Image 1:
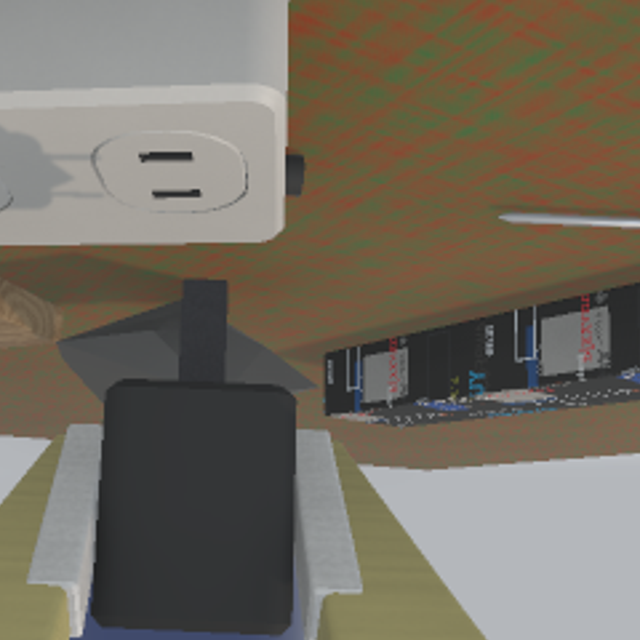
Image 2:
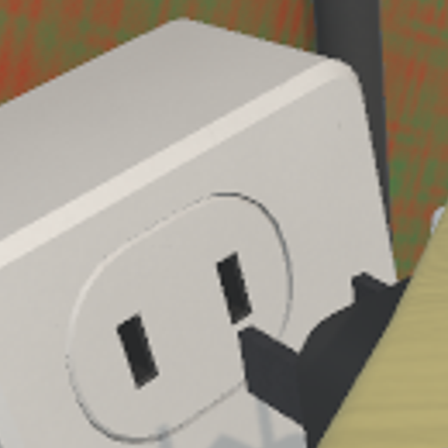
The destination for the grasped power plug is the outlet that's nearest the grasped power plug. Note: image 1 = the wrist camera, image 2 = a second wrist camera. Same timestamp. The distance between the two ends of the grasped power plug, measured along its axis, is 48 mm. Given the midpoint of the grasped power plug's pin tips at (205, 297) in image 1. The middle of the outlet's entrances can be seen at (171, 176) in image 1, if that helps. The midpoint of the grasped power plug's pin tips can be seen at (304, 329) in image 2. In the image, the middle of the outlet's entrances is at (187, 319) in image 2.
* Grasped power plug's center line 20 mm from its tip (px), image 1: (199, 430)
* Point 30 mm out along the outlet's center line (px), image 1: (165, 373)
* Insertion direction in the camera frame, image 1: [0.03, -0.99, 0.10]
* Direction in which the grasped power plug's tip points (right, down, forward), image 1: [0.04, -0.98, 0.19]
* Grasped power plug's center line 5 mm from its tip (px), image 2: (338, 349)
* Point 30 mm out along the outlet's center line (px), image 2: (402, 419)
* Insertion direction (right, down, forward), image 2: [-0.75, -0.33, 0.57]
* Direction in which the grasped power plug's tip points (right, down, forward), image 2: [-0.69, -0.39, 0.62]
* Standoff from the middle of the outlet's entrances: 18.6 mm
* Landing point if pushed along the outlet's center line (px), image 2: (174, 273)
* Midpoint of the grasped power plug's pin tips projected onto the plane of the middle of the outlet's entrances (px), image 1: (208, 176)

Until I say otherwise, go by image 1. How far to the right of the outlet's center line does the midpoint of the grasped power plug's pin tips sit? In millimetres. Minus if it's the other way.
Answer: 5.4

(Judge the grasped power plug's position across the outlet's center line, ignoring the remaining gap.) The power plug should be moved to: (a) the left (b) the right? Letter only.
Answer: a

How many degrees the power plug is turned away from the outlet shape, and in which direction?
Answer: 6° clockwise

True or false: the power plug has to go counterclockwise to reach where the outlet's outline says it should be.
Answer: True.

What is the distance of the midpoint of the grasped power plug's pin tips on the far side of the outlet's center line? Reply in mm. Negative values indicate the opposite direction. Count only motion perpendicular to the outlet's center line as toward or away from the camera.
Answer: -0.5

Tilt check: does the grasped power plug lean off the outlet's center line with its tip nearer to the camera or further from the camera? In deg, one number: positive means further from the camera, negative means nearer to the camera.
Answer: 5

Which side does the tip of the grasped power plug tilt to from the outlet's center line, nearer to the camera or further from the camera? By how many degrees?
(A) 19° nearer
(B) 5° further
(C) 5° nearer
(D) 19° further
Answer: B

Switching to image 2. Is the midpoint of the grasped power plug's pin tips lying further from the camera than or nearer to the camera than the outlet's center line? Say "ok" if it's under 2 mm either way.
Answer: Nearer
